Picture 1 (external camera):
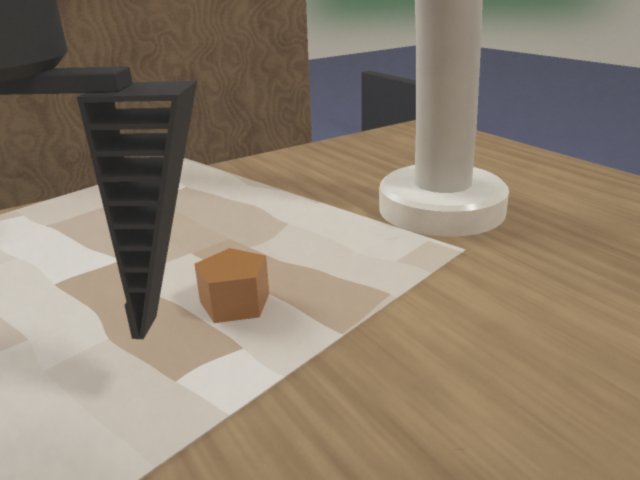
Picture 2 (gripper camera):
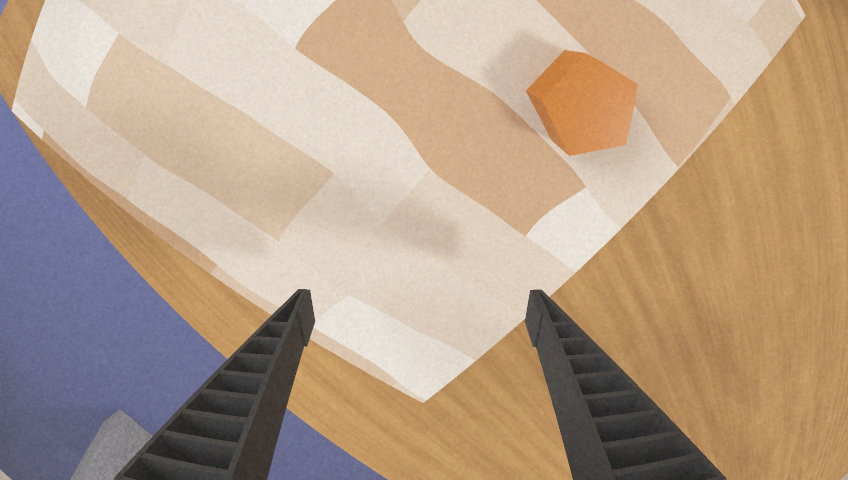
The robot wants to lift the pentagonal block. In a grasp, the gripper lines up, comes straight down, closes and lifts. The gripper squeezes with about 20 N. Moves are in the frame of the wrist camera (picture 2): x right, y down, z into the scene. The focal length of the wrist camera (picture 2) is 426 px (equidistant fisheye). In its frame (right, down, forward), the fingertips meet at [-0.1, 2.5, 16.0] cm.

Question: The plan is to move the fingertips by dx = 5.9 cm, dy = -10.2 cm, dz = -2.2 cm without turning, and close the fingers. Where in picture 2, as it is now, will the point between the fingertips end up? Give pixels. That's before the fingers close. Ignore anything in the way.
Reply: [579, 34]

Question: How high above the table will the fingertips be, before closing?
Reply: 1.0 cm

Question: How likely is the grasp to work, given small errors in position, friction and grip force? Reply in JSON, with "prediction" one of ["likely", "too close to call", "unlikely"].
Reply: {"prediction": "unlikely"}

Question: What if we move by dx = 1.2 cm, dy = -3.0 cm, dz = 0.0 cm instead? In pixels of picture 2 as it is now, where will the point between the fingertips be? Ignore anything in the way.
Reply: [451, 228]

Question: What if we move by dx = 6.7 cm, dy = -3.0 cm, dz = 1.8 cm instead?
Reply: [573, 229]

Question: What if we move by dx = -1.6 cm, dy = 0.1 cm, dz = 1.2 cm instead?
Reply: [382, 304]

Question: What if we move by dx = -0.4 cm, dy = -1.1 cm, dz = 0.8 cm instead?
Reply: [410, 276]

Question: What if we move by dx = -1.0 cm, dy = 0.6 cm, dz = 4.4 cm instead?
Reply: [399, 305]

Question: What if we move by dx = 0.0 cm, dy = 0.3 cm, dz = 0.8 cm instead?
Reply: [420, 312]
